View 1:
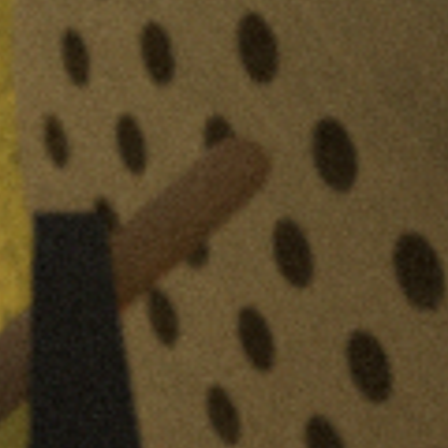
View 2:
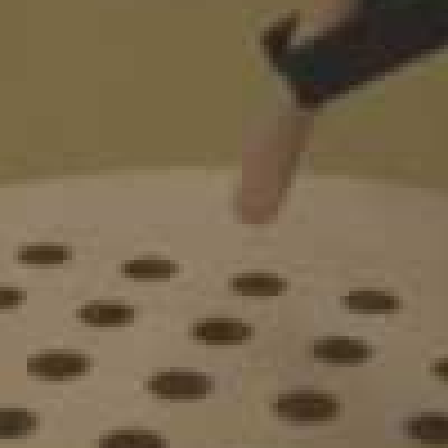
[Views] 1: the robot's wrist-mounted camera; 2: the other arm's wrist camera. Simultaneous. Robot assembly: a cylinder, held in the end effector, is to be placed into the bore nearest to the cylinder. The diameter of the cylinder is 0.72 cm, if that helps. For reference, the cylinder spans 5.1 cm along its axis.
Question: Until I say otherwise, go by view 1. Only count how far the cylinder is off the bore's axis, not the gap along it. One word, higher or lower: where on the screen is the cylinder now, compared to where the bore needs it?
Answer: higher
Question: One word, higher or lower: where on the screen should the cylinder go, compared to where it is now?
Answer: lower
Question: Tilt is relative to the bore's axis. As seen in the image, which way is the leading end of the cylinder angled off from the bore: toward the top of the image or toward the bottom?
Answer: top
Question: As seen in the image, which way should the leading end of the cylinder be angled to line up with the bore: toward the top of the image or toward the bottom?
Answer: bottom
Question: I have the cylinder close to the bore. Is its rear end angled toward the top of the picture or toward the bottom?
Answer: Bottom
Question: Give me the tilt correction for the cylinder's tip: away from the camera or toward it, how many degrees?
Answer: Toward the camera, 4°
